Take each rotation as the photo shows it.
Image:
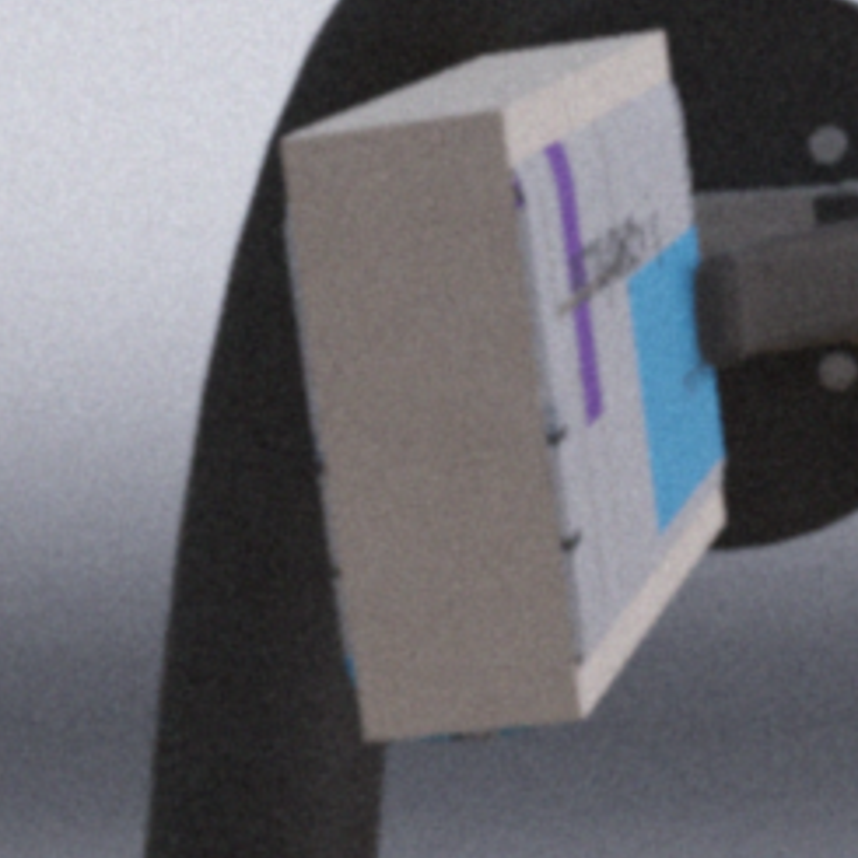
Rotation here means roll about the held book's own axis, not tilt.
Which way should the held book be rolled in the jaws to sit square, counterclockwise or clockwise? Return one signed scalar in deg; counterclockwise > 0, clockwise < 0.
-4
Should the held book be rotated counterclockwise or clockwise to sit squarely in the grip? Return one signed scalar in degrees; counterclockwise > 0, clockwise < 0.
-4
